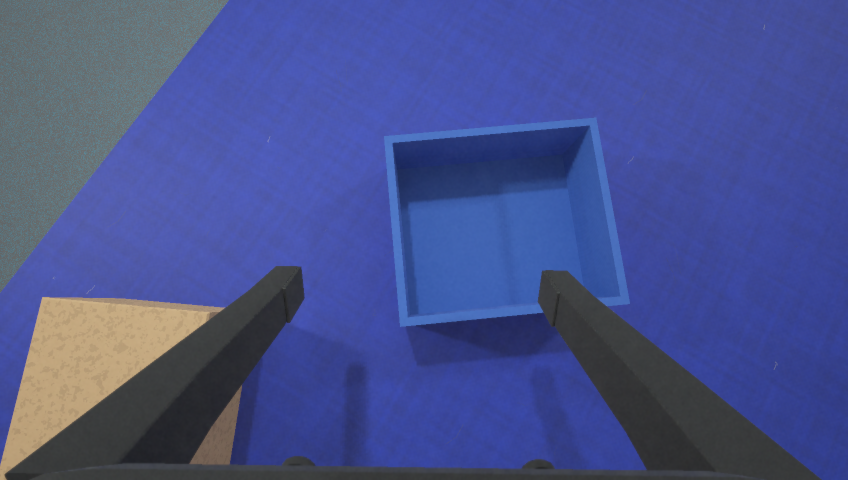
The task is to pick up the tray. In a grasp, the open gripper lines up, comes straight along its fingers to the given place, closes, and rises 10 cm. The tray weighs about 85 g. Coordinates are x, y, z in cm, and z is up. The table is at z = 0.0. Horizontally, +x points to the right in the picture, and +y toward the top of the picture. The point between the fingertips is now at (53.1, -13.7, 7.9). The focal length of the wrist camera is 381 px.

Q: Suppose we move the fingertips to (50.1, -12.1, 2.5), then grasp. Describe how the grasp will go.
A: It's held firmly, and lifts cleanly.

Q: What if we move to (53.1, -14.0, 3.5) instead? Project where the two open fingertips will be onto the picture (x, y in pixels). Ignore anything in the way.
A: (331, 291) and (514, 294)

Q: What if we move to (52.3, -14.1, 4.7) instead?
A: (307, 294) and (502, 297)

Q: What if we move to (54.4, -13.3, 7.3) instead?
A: (342, 273) and (568, 276)

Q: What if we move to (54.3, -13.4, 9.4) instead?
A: (327, 269) and (588, 273)

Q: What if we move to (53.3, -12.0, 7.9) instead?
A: (311, 237) and (542, 240)

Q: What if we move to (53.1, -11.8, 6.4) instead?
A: (316, 239) and (526, 242)

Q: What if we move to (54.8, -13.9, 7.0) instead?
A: (352, 286) and (575, 290)
